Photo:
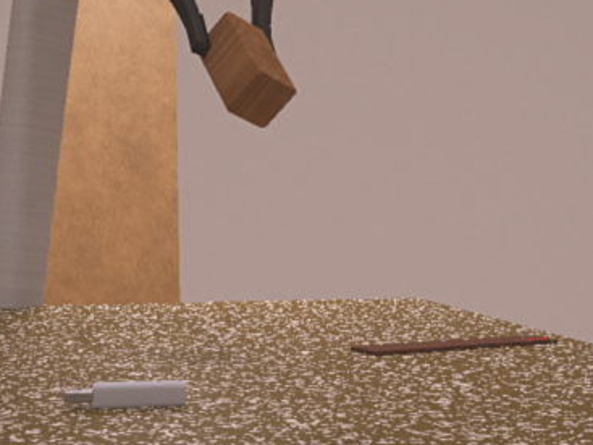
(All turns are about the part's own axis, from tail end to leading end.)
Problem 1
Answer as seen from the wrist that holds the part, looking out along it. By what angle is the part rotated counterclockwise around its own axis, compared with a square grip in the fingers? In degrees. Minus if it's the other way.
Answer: +18
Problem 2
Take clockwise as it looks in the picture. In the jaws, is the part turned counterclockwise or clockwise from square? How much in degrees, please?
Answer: 18 degrees clockwise
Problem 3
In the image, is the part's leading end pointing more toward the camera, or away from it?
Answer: toward
